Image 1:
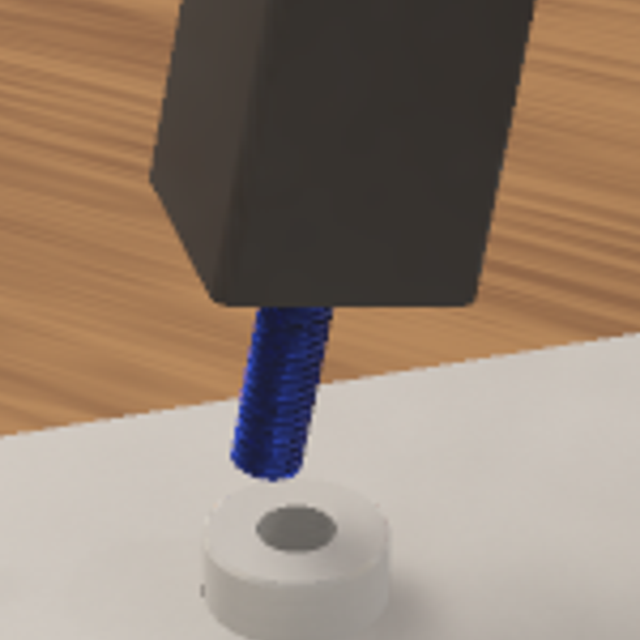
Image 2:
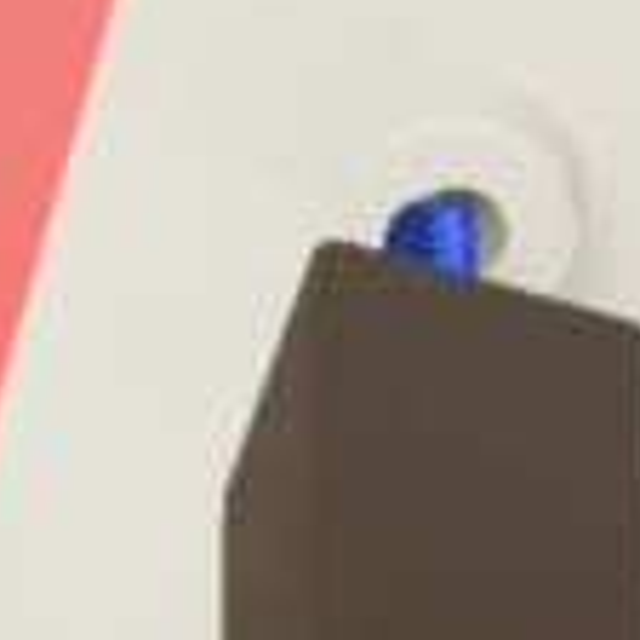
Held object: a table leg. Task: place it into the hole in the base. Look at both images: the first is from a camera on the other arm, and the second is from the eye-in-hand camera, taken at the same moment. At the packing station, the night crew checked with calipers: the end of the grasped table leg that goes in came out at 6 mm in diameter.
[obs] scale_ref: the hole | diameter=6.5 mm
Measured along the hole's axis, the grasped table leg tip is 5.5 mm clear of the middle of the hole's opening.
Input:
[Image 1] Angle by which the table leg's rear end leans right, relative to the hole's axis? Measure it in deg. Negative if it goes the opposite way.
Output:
9

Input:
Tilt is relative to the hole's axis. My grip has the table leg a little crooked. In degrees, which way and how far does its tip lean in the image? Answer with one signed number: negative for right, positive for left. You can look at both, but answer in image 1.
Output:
9°

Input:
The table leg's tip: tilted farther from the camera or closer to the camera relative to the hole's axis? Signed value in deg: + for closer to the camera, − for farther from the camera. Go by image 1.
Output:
1

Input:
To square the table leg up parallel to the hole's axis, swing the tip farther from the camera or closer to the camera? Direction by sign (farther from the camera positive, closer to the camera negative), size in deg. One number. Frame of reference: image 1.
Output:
1

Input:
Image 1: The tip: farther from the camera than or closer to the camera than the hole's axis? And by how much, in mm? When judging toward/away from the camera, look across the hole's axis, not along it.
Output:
2 mm farther
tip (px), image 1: (265, 461)
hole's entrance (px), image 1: (296, 528)
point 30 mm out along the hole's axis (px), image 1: (298, 191)
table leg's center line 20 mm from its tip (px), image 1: (309, 237)
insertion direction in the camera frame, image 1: [0.01, 0.77, 0.64]
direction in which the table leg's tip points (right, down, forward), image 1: [-0.15, 0.77, 0.62]
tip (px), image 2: (430, 233)
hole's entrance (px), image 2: (458, 231)
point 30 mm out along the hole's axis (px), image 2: (387, 480)
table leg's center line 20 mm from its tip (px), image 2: (430, 421)
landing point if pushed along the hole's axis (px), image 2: (442, 193)
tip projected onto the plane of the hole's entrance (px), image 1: (266, 518)
